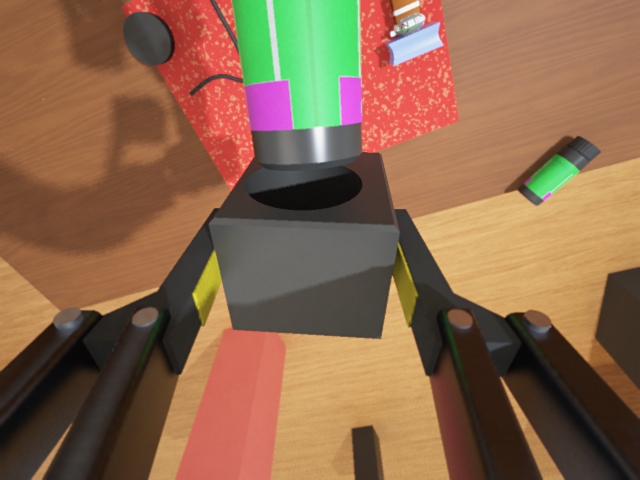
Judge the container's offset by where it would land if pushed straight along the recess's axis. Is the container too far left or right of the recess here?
right

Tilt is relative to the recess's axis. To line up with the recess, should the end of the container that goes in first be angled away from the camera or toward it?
away

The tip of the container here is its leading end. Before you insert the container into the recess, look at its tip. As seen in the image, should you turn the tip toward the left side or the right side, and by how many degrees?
The left side, 4 degrees

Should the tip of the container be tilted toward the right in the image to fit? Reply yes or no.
no

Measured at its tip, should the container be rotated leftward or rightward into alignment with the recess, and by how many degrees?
Leftward, 4°

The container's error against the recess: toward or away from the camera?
Toward
